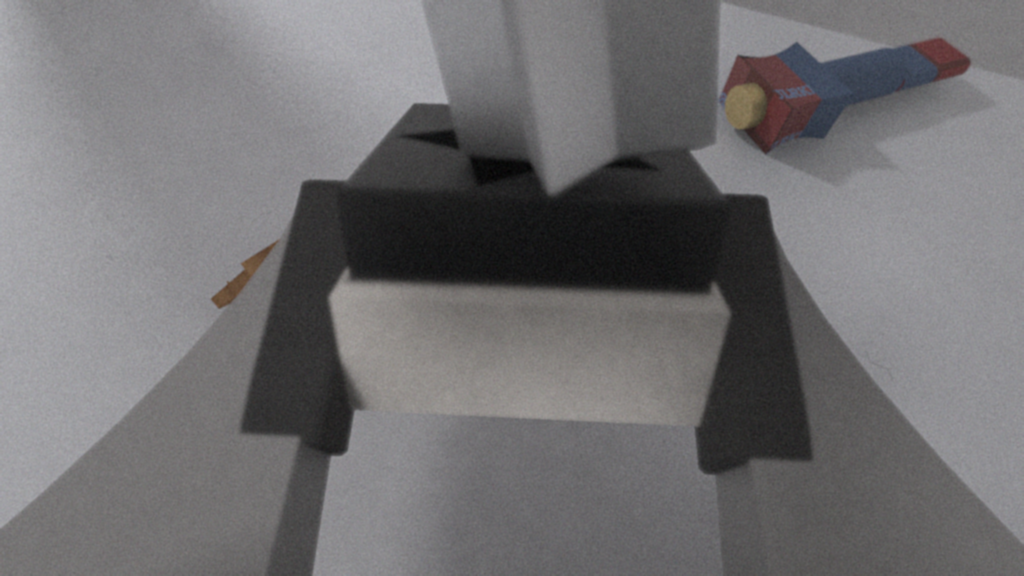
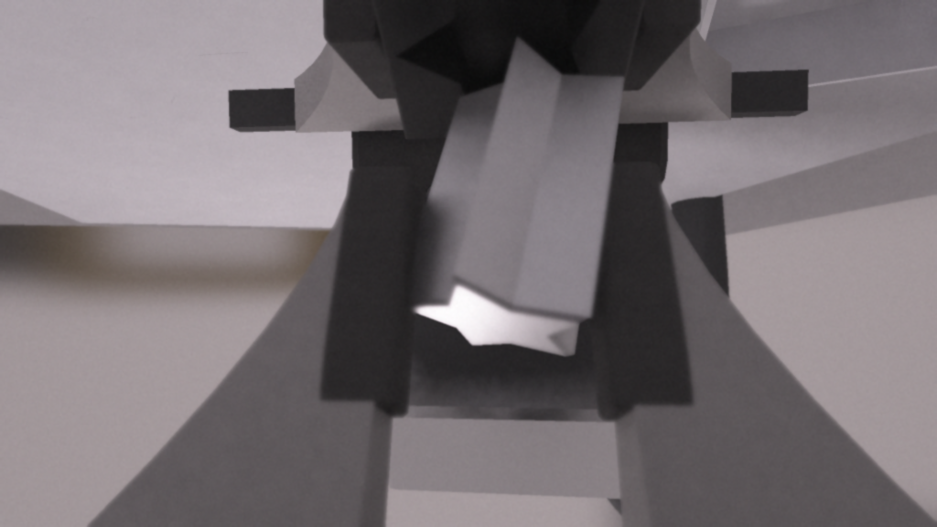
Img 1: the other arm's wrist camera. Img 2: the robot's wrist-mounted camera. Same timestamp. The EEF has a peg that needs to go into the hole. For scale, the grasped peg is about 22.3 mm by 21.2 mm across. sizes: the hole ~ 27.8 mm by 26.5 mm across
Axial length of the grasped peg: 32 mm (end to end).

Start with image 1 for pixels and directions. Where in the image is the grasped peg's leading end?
(587, 137)

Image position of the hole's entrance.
(534, 140)

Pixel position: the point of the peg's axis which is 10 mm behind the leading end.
(574, 19)

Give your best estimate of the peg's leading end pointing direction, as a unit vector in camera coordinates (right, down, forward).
[0.19, 0.79, 0.59]

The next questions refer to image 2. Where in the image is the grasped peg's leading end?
(543, 104)

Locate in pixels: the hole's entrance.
(507, 51)

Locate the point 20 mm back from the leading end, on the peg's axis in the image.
(515, 230)

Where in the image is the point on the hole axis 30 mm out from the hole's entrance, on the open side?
(510, 249)

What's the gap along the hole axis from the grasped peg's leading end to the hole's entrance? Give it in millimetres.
2.3 mm

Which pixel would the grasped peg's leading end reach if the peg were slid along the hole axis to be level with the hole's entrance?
(542, 92)

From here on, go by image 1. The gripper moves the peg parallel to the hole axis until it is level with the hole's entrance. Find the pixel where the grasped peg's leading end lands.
(585, 162)

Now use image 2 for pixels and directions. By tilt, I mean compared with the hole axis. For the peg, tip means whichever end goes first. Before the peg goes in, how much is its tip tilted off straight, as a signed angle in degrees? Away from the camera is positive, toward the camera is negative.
-5°

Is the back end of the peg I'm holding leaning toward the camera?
No.

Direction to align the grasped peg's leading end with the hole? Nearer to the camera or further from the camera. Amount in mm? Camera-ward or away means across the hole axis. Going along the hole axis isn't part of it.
7.1 mm nearer

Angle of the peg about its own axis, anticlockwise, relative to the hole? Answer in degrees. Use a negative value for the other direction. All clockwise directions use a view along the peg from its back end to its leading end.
0

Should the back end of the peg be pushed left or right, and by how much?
Right, 12°

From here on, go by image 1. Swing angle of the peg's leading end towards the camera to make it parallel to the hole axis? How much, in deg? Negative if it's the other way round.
6

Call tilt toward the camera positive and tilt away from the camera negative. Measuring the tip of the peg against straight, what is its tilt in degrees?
-6°

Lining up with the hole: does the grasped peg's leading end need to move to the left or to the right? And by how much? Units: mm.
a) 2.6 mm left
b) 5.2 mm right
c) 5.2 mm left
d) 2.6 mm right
c

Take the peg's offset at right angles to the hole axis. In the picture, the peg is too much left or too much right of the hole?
Too much right
